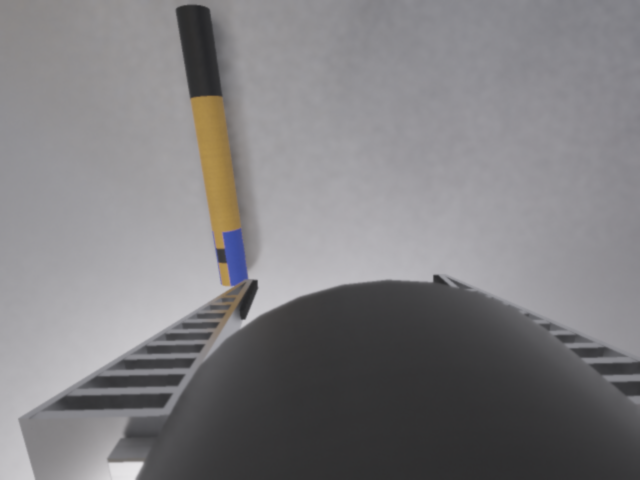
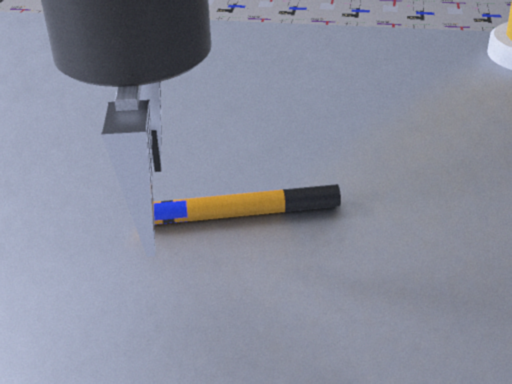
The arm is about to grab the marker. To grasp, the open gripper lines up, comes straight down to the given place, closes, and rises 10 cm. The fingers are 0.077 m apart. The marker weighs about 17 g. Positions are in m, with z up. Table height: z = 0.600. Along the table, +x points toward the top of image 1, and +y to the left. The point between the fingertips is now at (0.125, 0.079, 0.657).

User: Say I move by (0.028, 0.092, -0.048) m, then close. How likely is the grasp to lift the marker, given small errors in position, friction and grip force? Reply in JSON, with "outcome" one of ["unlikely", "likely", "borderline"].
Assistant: {"outcome": "borderline"}

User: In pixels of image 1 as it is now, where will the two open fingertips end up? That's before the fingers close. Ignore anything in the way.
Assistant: (100, 202) and (242, 199)

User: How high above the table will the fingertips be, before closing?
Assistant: 0.009 m

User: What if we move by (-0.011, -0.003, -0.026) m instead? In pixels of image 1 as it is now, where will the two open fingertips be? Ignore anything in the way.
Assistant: (272, 285) and (422, 281)

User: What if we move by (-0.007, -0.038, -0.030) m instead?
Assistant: (340, 274) and (487, 270)

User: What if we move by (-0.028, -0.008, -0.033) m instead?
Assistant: (285, 309) and (426, 305)

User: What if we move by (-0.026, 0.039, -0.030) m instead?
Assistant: (196, 308) and (340, 305)

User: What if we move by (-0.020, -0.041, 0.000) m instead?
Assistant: (349, 323) and (519, 319)

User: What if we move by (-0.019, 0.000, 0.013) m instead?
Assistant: (255, 337) and (438, 332)

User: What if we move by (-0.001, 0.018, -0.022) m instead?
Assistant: (228, 268) and (382, 264)
